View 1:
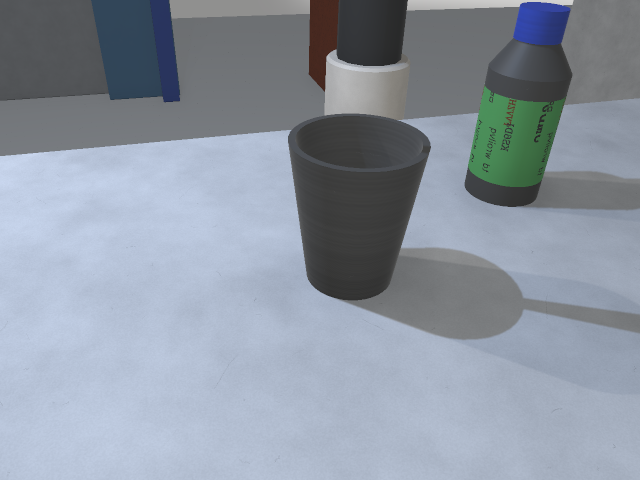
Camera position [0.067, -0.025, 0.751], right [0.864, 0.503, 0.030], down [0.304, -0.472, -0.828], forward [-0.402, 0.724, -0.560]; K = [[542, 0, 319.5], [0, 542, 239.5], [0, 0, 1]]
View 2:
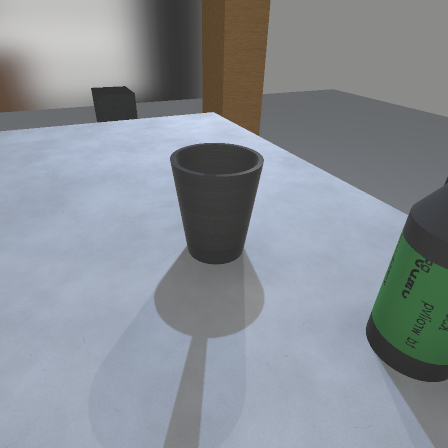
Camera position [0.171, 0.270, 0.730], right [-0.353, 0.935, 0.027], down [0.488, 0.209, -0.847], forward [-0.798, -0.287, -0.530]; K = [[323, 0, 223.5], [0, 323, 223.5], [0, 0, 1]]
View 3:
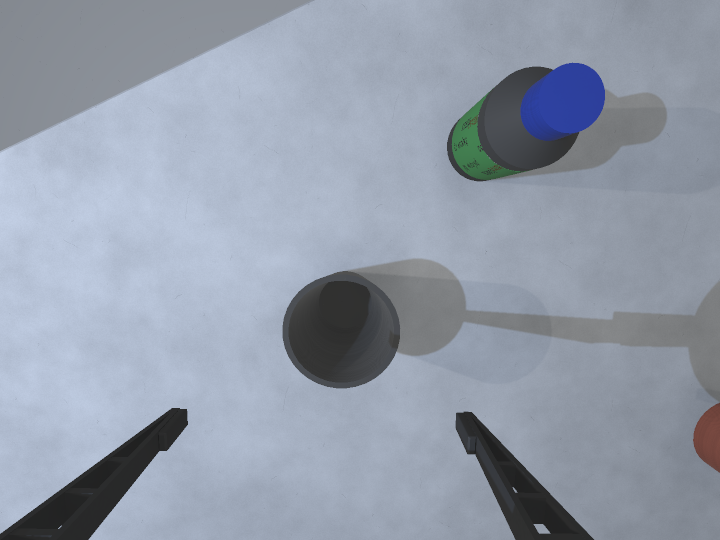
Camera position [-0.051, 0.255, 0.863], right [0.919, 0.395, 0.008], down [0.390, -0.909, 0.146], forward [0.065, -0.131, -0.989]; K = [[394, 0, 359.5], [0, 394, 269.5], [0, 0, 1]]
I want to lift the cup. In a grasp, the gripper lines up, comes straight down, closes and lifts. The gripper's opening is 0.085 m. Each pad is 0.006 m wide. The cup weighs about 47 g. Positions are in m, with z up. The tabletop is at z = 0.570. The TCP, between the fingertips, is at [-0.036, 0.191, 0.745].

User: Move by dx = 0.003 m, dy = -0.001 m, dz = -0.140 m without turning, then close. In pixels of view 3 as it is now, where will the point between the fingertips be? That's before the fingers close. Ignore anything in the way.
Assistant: [344, 312]

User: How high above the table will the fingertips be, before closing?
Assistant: 0.035 m

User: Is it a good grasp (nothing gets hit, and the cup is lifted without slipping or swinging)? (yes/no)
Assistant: yes
